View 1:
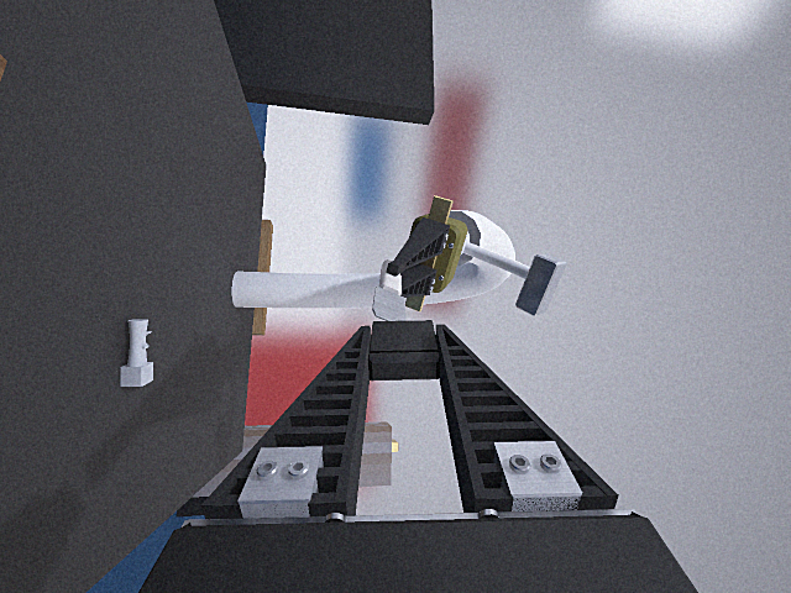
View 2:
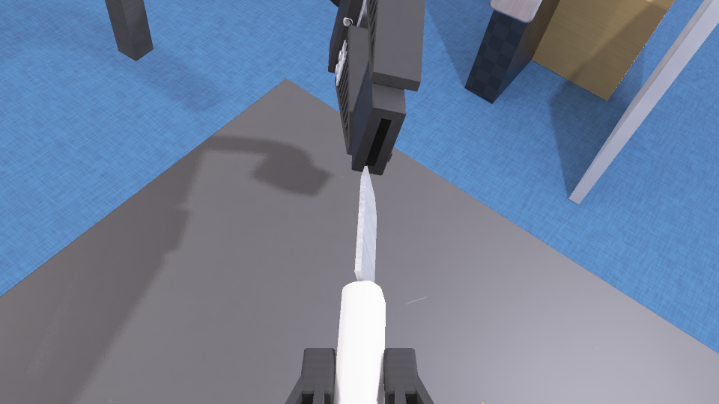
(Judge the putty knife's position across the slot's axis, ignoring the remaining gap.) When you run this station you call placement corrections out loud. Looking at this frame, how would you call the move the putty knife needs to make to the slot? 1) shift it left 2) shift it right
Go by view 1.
2
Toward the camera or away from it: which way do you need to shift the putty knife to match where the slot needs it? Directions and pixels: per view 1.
Toward
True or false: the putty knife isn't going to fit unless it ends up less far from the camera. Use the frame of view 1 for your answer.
True
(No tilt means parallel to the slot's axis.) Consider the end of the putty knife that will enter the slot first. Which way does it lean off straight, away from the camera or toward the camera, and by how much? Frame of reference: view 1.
Toward the camera, 3°
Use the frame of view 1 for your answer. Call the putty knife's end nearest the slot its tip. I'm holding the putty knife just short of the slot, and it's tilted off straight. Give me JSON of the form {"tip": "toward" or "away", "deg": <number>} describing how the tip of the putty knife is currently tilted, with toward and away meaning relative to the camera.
{"tip": "toward", "deg": 3}
